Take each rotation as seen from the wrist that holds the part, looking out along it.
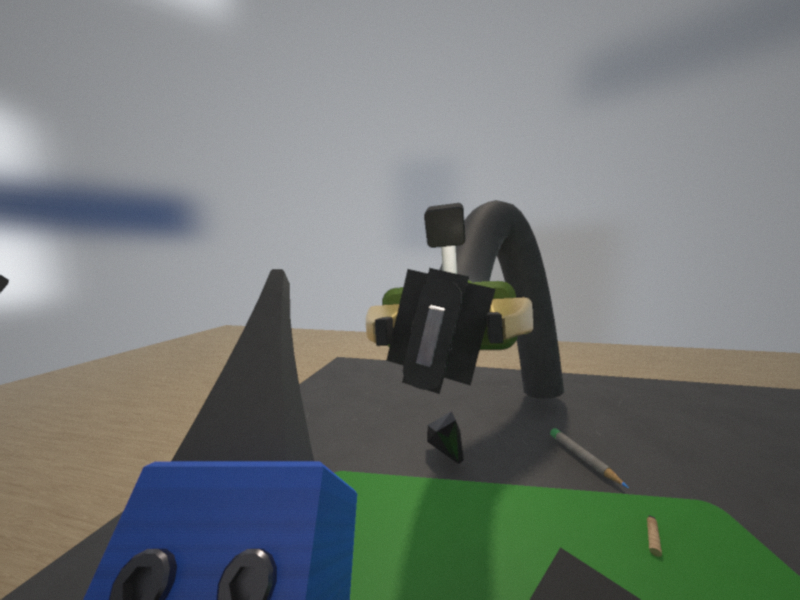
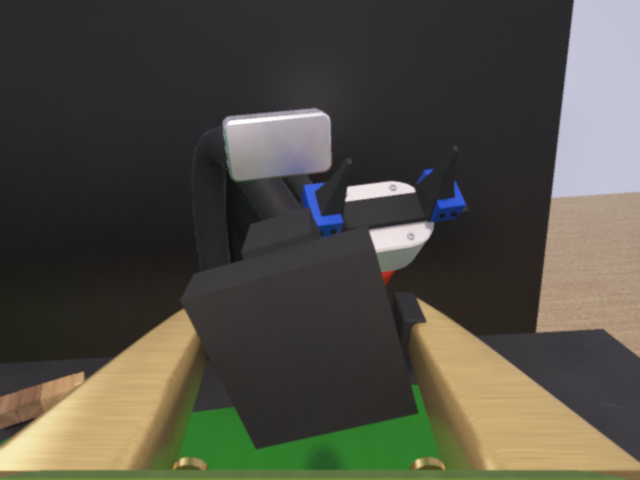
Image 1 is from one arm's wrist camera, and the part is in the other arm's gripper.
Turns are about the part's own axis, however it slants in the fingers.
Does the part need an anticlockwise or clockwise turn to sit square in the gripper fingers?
clockwise

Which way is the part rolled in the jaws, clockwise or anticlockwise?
anticlockwise
